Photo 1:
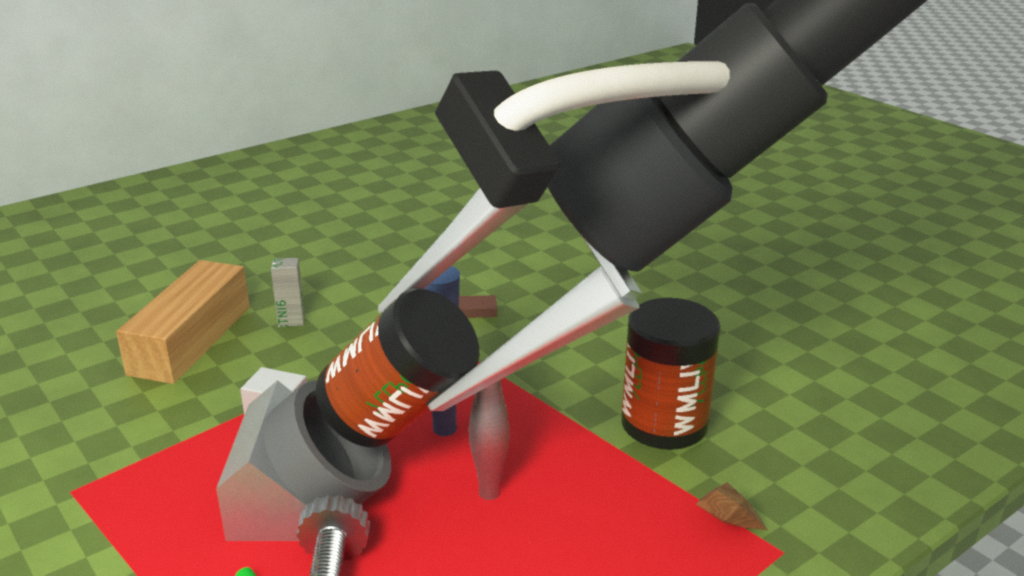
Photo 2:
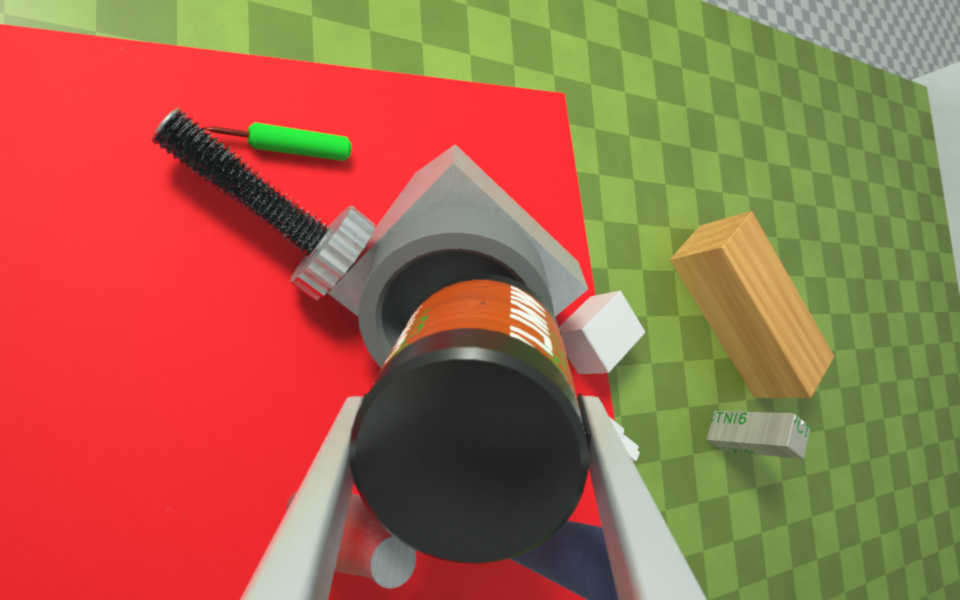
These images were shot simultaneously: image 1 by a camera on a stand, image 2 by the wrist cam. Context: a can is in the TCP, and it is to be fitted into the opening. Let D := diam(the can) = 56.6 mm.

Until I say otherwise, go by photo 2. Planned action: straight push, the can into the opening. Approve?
Not yet. Swing the can's rear end 3.9 deg right and 14.1 deg farther from the camera, pivoting on its leading end. Shift the can 10 mm left and 2 mm closer to the camera. Then slide it straight in.
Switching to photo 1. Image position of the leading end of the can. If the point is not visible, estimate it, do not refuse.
x=357, y=404
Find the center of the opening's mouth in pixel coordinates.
x=344, y=434
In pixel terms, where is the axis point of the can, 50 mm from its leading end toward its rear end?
x=406, y=360
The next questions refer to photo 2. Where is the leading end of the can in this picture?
x=483, y=348
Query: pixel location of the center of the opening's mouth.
x=456, y=322
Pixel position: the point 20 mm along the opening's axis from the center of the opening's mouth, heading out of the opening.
x=454, y=351
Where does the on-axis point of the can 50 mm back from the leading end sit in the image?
x=474, y=407
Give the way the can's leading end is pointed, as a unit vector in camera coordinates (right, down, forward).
[0.07, -0.26, 0.96]
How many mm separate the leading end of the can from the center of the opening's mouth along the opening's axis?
15 mm
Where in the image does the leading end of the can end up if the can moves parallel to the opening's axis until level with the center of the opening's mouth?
x=482, y=326
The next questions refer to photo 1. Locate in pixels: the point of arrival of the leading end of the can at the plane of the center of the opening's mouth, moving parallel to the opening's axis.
x=339, y=419
